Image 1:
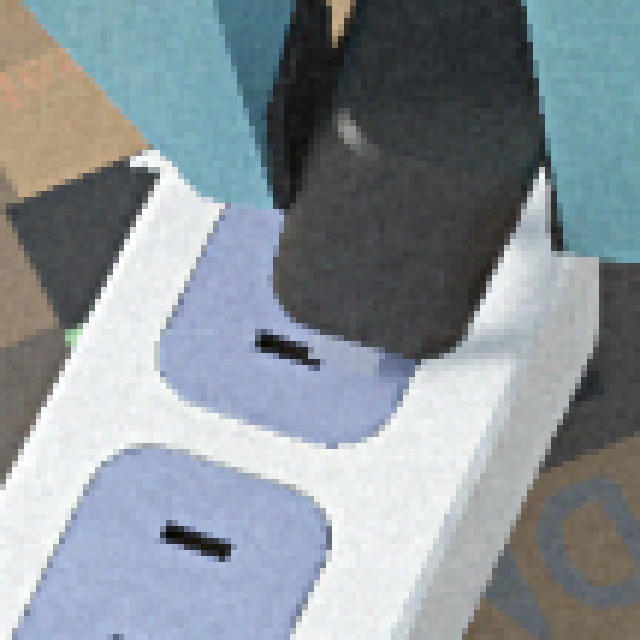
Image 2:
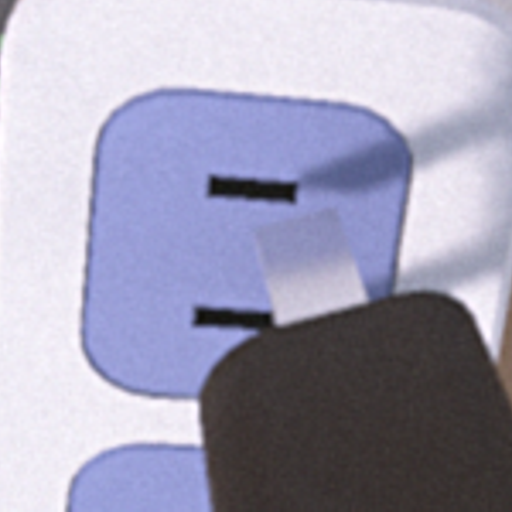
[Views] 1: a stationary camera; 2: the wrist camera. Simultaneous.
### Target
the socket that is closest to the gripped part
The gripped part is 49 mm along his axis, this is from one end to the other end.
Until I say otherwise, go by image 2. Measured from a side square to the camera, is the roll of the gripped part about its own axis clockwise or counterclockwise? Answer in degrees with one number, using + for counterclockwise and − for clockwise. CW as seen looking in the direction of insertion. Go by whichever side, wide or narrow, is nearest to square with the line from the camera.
-8
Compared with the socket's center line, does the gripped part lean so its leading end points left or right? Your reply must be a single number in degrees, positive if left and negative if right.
15
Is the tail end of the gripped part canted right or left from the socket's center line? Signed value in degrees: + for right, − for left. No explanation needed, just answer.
15
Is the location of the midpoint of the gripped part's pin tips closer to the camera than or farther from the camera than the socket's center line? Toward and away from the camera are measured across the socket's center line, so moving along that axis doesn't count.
farther
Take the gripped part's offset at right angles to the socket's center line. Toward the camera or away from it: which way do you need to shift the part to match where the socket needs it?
Toward
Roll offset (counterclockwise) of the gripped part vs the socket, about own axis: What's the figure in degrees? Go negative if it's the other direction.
10
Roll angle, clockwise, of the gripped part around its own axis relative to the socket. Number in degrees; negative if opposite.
-10
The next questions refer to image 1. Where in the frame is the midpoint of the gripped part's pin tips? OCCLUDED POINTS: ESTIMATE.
(356, 303)
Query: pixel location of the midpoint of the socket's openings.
(315, 295)
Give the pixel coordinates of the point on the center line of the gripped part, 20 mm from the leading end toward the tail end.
(397, 203)
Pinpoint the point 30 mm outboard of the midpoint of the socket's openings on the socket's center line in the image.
(292, 115)
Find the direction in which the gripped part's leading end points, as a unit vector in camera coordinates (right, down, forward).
[-0.20, 0.40, 0.90]
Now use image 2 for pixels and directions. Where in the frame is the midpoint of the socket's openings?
(244, 255)
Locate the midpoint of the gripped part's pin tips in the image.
(301, 285)
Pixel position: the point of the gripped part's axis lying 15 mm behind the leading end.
(343, 437)
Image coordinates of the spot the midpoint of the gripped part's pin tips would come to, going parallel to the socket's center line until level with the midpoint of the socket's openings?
(302, 266)
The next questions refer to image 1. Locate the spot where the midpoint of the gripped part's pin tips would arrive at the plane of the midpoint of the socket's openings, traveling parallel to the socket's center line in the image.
(357, 315)
